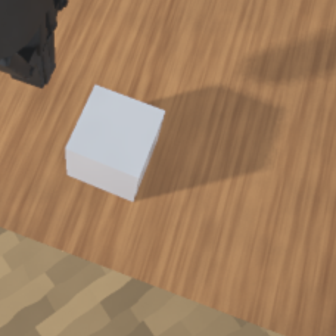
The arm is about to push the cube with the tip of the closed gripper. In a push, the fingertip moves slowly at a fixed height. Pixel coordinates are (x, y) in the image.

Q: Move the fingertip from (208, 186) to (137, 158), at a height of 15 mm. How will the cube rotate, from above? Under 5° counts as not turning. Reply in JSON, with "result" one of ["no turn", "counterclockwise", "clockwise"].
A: {"result": "no turn"}
